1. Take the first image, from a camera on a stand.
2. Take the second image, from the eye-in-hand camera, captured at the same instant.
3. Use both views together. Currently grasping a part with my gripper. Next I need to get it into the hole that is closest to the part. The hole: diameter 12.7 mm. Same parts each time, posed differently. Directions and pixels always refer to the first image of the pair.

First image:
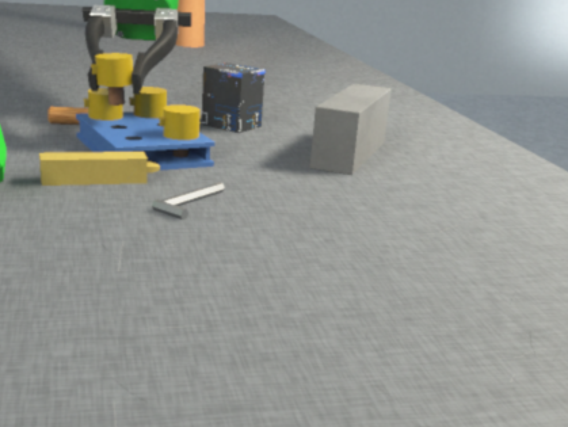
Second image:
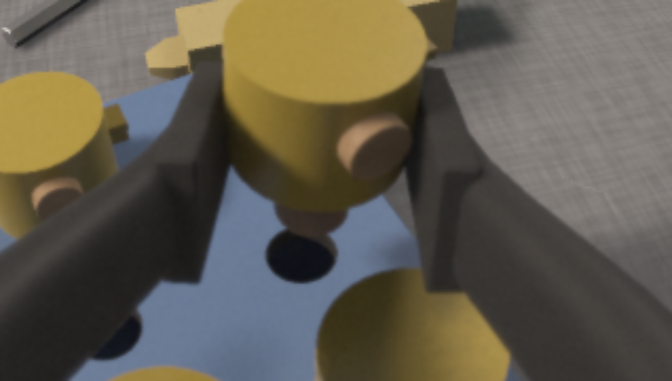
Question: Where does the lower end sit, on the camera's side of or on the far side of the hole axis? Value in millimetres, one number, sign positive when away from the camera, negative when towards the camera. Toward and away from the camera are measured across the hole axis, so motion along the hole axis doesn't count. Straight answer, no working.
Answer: 4

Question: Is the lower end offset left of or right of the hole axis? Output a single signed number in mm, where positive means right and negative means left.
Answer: -1

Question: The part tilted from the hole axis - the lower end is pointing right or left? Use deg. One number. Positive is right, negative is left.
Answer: 3

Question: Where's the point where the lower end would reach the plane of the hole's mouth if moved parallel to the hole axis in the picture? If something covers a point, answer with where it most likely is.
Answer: (117, 125)

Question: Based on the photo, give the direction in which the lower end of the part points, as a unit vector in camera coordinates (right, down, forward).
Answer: [-0.01, 0.90, 0.43]

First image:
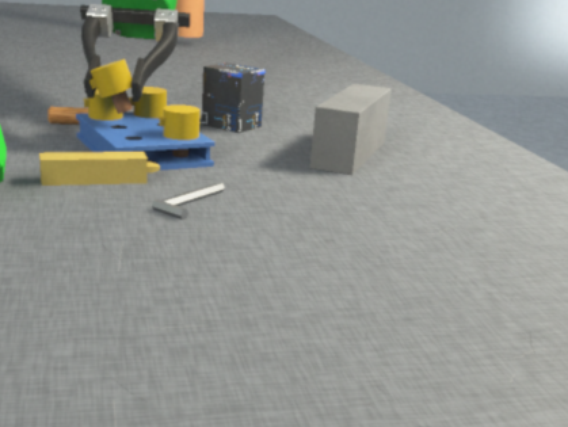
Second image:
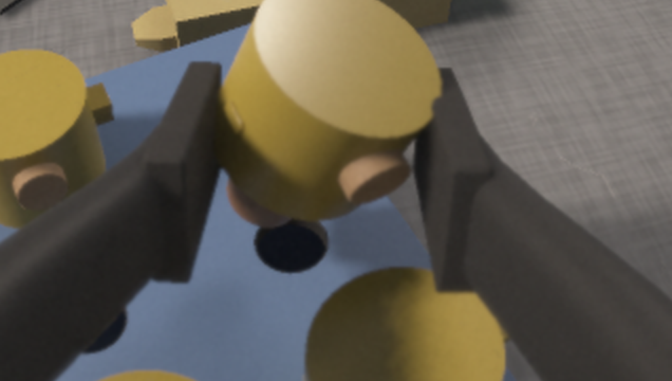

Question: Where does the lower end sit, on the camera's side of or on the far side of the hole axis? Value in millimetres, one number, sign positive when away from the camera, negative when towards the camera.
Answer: -1

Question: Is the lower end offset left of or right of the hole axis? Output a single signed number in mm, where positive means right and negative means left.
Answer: 5

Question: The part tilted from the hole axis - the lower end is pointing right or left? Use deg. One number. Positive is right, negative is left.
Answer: 21

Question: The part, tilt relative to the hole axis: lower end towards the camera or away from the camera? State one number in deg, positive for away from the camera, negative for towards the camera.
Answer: -6

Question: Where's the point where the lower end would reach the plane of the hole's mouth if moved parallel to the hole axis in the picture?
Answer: (125, 127)

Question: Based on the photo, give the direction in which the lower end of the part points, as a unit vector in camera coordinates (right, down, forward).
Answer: [0.30, 0.88, 0.37]

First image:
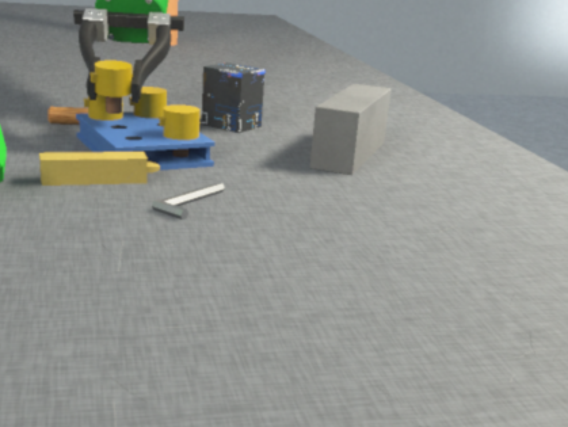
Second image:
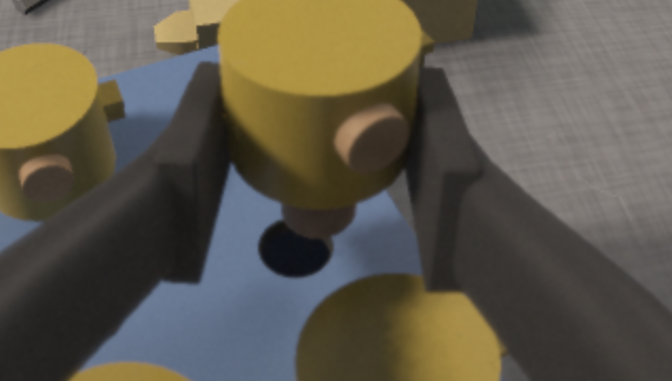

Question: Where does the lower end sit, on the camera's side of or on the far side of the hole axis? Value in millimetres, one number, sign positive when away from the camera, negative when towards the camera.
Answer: 1

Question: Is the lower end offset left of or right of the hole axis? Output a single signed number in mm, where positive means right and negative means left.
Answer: -4

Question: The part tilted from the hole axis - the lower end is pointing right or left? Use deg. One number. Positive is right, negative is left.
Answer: 0

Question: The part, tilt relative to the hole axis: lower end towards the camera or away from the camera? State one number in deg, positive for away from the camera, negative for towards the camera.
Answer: 4

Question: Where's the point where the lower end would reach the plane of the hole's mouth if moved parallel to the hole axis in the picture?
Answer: (114, 126)

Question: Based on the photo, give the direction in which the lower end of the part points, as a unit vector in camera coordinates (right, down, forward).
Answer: [-0.08, 0.87, 0.49]
